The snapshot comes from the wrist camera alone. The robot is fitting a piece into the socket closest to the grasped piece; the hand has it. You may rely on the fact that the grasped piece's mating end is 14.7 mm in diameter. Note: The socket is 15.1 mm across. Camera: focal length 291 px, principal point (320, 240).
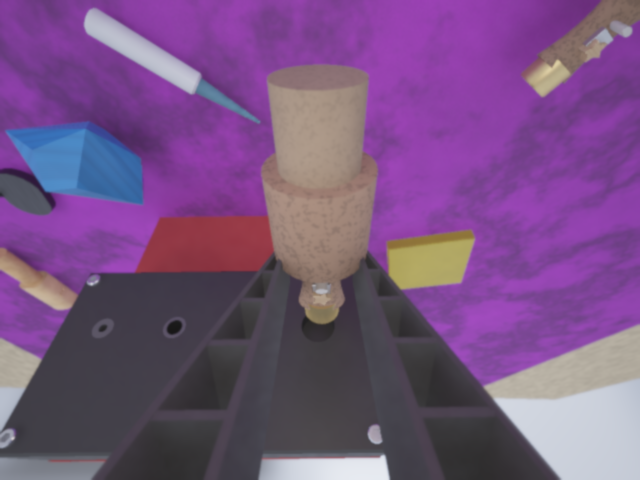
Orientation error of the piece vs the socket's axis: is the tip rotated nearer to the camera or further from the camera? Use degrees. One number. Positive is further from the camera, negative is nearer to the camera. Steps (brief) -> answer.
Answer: If it were straight, the piece would be seen about 25° from end-on
It's seen about 34° from end-on
Its tail end leans 34 - 25 = 9° further from the camera, so its tip points nearer to the camera
Answer: -9

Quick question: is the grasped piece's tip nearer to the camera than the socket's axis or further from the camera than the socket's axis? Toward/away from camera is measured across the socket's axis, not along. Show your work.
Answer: Tip at (321, 309), socket at (318, 325)
Gap along the axis ≈ 7.2 mm
Pushed straight in, it lands at (321, 316)
Its miss has a component of 8.8 px further from the camera
Scale that way ≈ 2.09 px/mm
Offset = 8.8 / 2.09 = 4.2 mm
Answer: further

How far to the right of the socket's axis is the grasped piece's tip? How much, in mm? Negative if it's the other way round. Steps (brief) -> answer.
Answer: Tip at (321, 309), socket at (318, 325)
Gap along the axis ≈ 7.2 mm
Pushed straight in, it lands at (321, 316)
Its miss has a component of 4.1 px to the right
Scale that way ≈ 2.19 px/mm
Offset = 4.1 / 2.19 = 1.9 mm
Answer: 1.9

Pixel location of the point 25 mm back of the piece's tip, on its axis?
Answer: (321, 272)

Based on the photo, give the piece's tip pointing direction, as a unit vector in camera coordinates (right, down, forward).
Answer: [0.01, 0.74, 0.67]

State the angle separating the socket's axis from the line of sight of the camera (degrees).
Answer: 22

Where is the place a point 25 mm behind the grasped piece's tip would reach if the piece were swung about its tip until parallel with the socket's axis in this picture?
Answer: (321, 280)
